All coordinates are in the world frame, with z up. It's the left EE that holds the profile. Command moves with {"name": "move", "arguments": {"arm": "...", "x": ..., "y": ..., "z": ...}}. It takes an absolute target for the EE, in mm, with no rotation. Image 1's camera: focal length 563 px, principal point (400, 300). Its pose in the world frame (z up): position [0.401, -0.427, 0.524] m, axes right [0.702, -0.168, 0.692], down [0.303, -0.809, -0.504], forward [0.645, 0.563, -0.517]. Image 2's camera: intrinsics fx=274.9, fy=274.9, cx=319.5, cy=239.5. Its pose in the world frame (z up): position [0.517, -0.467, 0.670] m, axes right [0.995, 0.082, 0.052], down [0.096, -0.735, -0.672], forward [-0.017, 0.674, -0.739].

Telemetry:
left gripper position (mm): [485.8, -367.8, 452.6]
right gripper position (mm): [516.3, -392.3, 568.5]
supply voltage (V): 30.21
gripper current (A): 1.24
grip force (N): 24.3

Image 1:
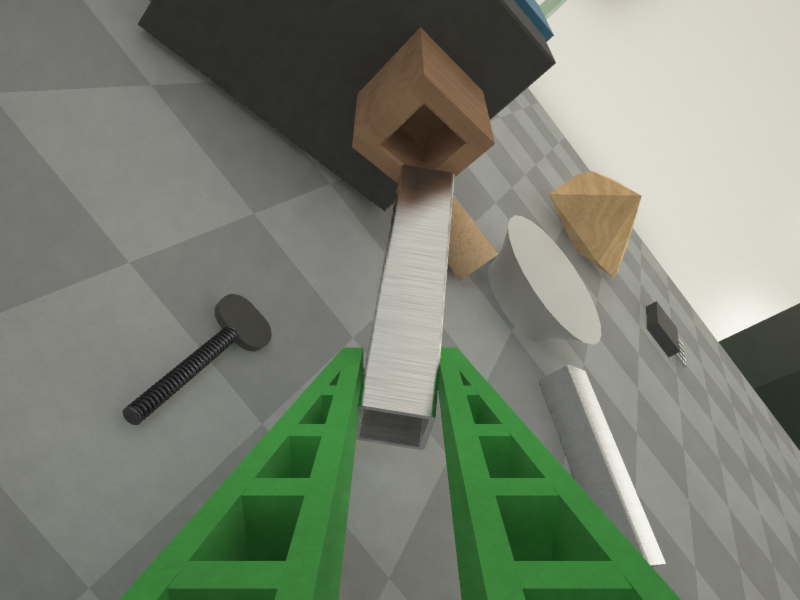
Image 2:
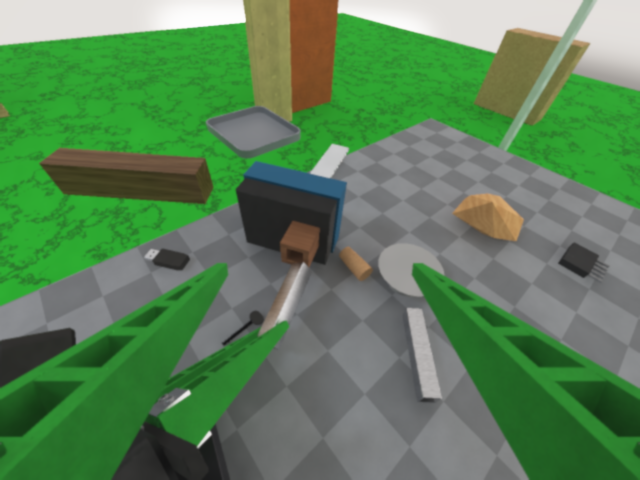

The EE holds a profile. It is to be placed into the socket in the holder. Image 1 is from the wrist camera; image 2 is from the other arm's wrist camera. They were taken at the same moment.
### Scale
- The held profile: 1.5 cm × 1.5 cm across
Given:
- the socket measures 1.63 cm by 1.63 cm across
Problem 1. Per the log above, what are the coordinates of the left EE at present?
[485.8, -367.8, 452.6]

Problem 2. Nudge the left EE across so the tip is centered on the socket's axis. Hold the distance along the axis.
{"name": "move", "arguments": {"arm": "left", "x": 477.3, "y": -365.8, "z": 461.2}}
